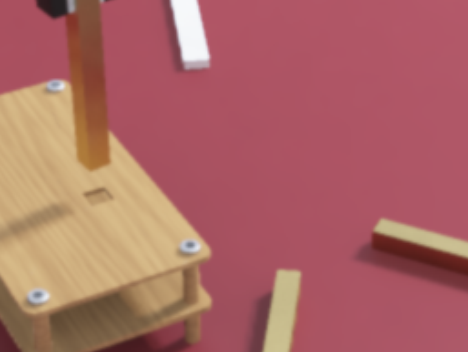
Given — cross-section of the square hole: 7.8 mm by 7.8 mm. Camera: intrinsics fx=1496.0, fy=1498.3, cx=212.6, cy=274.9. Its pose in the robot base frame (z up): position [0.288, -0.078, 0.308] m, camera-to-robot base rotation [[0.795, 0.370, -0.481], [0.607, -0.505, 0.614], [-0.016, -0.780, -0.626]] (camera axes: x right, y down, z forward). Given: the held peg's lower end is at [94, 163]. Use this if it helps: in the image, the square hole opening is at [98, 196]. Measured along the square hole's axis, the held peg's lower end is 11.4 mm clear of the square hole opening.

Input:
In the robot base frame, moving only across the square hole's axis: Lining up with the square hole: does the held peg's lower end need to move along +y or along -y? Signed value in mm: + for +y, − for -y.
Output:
-1
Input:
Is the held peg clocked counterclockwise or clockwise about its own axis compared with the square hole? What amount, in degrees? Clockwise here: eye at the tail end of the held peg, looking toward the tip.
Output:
Unclear from this view: probably between 9.0° clockwise and 22.0° counterclockwise. A closer look or another angle would help.
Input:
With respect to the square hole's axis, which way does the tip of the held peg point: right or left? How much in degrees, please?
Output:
0.2° left
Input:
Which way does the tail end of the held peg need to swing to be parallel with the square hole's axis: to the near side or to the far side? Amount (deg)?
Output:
0.5° to the far side
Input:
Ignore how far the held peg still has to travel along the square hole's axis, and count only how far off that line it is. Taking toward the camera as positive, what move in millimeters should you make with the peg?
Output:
2 mm
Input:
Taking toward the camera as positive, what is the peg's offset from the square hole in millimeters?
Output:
-2 mm
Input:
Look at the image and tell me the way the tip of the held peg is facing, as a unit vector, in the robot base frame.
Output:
[-0.01, 0.00, -1.00]
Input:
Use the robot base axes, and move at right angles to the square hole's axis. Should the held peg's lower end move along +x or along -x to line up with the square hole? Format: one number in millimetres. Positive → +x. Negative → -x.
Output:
1
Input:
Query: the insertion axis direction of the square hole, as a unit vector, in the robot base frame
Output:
[0.00, 0.00, -1.00]
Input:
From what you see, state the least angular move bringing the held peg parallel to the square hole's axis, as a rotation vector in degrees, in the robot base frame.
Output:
[0, 0, 0]
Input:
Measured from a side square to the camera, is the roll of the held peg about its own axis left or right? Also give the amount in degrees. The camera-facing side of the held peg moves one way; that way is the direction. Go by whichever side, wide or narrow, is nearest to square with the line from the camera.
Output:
Unclear from this view: somewhere between 17.0° right and 48.0° right. A closer look or another angle would help.
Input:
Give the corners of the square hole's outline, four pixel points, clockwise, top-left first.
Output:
[81, 193], [104, 186], [114, 199], [91, 206]
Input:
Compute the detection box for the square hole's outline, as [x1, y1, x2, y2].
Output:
[81, 186, 114, 206]
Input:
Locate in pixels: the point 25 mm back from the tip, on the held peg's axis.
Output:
[88, 94]
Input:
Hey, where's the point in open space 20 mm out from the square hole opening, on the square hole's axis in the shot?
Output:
[94, 142]
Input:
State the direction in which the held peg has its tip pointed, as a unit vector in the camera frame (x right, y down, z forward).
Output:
[0.01, 0.77, 0.63]
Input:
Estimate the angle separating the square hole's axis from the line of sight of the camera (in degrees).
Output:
54.5
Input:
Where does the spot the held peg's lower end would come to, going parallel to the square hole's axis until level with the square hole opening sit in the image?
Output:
[96, 193]
